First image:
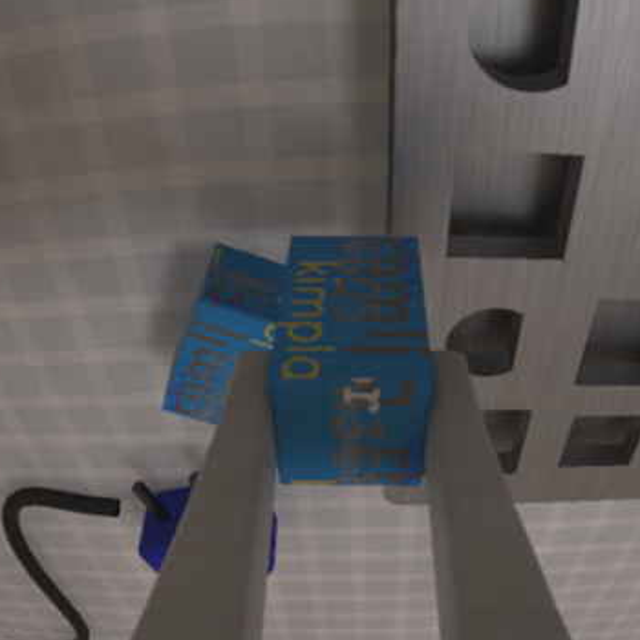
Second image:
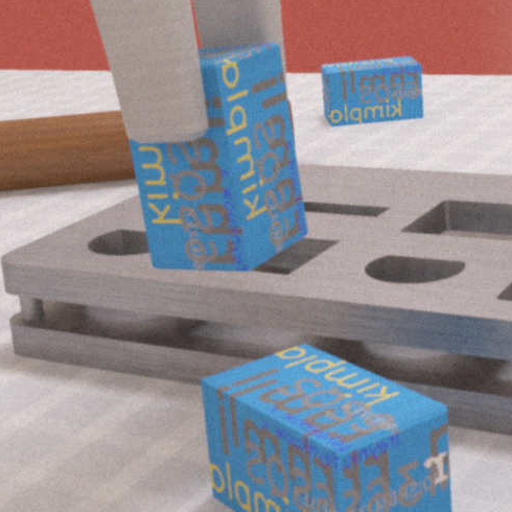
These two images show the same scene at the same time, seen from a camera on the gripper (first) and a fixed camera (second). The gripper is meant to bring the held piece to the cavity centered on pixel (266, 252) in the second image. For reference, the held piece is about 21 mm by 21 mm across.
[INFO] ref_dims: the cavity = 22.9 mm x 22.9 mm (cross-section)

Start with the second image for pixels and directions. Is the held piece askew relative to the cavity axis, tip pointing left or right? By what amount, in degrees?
Right, 4 degrees
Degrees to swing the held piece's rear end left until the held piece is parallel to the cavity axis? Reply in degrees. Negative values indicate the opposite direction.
-4
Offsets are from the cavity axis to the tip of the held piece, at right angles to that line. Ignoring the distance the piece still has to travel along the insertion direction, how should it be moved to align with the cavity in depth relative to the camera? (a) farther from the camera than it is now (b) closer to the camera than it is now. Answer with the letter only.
a
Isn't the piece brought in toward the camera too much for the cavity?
Yes
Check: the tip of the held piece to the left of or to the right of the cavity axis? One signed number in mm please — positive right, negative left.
-6.8
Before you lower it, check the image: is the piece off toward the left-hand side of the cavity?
Yes
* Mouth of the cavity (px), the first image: x=513, y=207
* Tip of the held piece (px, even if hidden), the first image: x=354, y=285
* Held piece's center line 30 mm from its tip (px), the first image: x=351, y=405
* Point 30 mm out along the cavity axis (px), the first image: x=548, y=317
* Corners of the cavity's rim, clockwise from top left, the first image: x=455, y=149, x=585, y=155, x=563, y=260, x=445, y=257
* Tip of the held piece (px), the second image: x=231, y=252
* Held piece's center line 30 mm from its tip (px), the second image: x=204, y=93
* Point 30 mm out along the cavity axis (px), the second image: x=254, y=112
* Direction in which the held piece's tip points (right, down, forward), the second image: [0.15, 0.96, 0.24]
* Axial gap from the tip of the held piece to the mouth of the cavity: 10.0 mm
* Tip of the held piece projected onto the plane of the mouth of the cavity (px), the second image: x=236, y=303
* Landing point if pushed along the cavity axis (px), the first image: x=353, y=252
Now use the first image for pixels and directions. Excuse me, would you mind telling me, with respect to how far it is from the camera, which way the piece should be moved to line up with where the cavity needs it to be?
Nearer the camera
